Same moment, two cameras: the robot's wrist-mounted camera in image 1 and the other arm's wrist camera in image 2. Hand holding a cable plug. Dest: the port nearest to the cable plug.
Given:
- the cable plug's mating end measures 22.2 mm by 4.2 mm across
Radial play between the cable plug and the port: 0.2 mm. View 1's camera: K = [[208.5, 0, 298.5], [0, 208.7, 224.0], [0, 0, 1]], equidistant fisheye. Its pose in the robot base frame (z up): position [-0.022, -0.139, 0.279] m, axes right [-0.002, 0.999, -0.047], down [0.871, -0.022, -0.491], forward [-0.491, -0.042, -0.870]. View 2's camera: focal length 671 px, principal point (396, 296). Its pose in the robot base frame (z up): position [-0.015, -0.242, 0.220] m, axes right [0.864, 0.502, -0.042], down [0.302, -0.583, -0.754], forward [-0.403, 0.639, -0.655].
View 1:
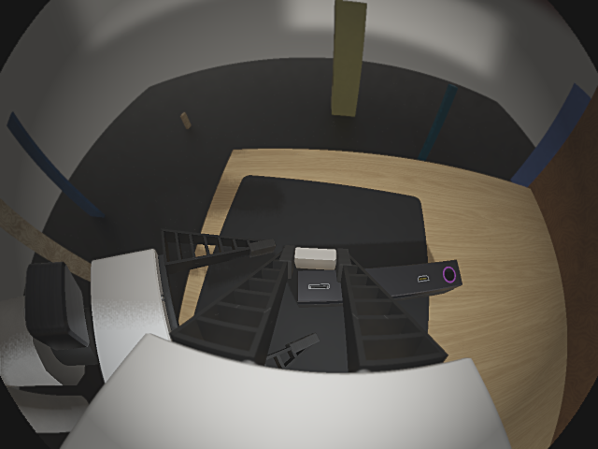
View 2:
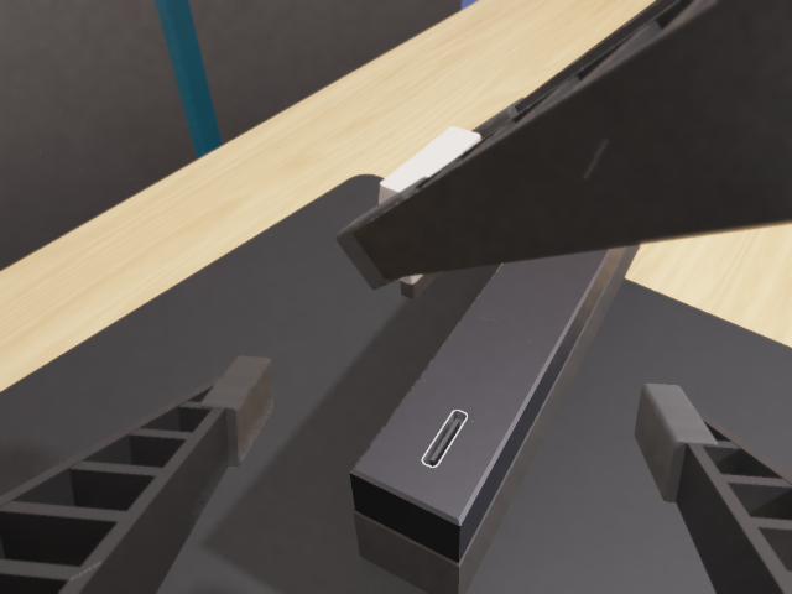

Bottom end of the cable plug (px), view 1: (315, 267)
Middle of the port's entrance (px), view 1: (319, 286)
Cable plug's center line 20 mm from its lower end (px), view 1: (315, 258)
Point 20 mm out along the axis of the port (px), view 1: (319, 282)
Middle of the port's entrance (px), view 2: (445, 437)
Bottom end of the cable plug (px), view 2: (433, 270)
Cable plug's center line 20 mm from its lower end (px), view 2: (432, 199)
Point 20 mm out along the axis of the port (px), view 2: (445, 394)
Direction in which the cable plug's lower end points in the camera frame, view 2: [0.04, 0.73, 0.68]
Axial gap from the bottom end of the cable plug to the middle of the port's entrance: 69.6 mm
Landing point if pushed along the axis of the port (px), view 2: (434, 449)
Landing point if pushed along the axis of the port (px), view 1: (313, 286)

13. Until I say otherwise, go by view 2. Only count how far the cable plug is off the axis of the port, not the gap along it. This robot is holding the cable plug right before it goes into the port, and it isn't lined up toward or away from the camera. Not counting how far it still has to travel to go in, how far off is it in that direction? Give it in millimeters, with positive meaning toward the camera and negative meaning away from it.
+4.6 mm

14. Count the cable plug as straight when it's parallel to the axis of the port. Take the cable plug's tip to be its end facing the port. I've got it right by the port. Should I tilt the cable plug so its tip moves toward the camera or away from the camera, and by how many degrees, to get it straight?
Tip toward the camera, 2.1°

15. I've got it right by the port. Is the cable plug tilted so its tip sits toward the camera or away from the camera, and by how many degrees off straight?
Tip away from the camera, 2.1°

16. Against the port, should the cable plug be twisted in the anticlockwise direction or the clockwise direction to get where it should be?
anticlockwise

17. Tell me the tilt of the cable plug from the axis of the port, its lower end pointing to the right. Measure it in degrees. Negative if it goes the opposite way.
-0.1

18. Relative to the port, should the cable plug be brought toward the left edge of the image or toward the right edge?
It should be brought toward the right edge.
